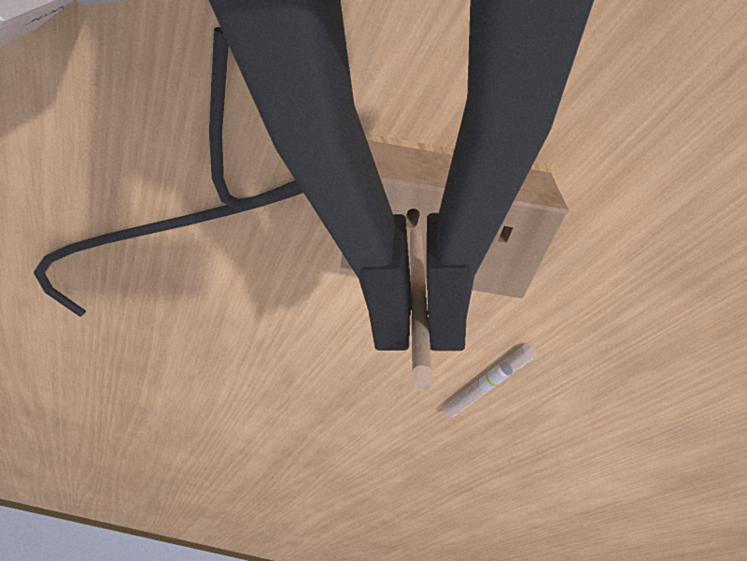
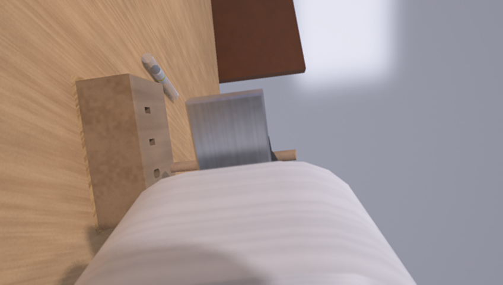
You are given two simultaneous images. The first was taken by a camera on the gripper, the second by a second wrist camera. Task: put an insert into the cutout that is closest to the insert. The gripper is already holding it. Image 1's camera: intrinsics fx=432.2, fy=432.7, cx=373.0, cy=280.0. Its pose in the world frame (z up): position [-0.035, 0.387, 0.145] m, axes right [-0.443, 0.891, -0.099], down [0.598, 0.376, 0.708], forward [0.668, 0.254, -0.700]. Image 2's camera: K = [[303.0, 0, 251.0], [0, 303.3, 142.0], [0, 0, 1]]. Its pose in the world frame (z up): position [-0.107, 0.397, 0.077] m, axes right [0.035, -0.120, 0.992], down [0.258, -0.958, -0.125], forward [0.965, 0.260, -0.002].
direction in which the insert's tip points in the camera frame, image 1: [0.06, -0.54, 0.84]
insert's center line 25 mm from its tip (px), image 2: (219, 162)

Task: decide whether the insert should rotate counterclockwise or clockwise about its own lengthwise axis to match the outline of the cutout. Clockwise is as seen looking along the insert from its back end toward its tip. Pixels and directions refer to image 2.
clockwise

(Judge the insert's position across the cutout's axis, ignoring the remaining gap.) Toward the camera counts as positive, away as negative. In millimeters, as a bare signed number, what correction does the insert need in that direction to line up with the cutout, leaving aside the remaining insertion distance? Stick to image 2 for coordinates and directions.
1.7

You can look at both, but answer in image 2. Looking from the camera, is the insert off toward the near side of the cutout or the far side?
Far side
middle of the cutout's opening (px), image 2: (156, 173)
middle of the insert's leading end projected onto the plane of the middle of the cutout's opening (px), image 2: (157, 169)
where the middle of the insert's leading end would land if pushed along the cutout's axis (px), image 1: (416, 224)

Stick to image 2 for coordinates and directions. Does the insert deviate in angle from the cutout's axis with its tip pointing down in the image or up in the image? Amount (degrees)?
1 deg up
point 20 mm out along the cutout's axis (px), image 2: (195, 168)
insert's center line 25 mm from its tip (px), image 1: (417, 279)
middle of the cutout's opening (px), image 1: (412, 218)
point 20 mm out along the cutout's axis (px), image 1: (410, 254)

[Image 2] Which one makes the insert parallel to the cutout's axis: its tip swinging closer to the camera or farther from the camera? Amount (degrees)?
8 deg closer

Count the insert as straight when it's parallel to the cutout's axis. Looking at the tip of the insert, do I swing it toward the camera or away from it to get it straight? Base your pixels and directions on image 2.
Toward
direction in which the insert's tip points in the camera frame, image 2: [-0.97, 0.11, 0.22]
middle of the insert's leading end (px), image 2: (172, 167)
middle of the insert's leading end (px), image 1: (415, 237)
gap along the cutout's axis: 7.9 mm

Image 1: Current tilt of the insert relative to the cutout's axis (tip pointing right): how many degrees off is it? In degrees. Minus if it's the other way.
-2

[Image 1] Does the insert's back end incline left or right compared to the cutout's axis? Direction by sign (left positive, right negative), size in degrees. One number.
-2
